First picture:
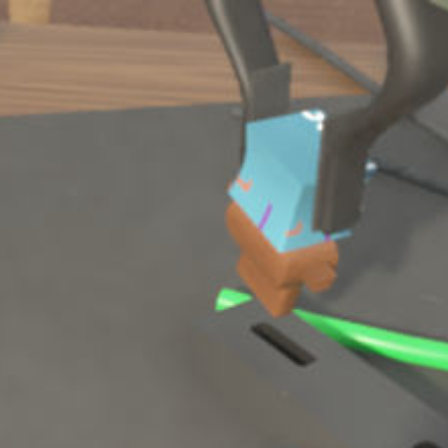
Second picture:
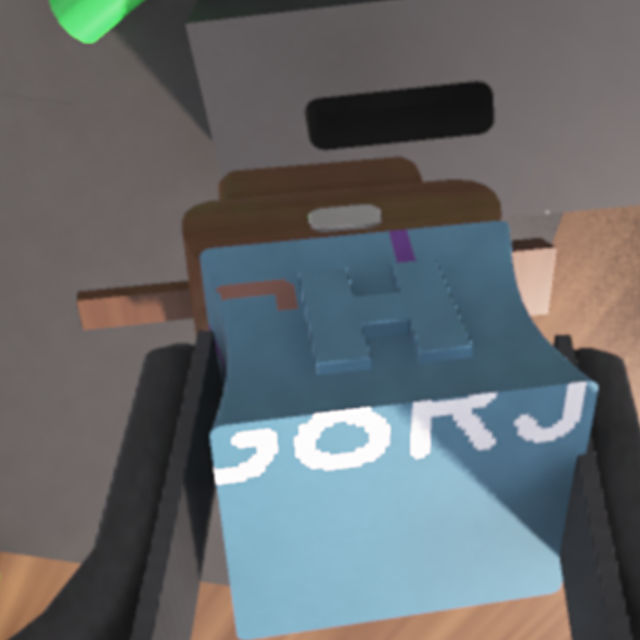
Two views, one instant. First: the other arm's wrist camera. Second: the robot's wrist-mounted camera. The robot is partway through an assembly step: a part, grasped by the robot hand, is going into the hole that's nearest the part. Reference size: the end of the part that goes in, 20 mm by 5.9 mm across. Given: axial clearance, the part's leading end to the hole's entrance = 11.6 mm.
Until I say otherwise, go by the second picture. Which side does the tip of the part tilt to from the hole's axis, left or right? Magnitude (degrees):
left, 11 degrees
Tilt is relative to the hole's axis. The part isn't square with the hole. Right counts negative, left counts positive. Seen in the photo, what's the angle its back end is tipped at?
-11°
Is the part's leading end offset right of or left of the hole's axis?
left
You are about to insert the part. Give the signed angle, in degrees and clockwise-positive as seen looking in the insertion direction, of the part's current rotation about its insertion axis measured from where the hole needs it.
+7°
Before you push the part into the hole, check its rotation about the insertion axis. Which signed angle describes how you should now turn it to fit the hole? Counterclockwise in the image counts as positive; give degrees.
+7°
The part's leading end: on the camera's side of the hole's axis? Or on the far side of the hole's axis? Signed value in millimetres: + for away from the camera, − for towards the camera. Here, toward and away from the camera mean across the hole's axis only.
3
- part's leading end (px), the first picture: x=263, y=291
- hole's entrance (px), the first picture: x=282, y=343
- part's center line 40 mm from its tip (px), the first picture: x=307, y=157
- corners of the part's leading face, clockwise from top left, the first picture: x=235, y=269, x=253, y=264, x=292, y=313, x=274, y=318
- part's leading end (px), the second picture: x=318, y=187
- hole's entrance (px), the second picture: x=399, y=116
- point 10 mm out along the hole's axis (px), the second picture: x=400, y=159
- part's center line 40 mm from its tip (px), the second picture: x=396, y=484
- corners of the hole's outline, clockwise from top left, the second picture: x=302, y=99, x=492, y=79, x=495, y=133, x=311, y=152
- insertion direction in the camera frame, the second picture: [0.02, -0.56, 0.83]
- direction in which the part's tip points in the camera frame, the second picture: [-0.17, -0.57, 0.80]
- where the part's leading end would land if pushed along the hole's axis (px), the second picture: x=325, y=136
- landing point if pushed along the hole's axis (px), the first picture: x=256, y=329
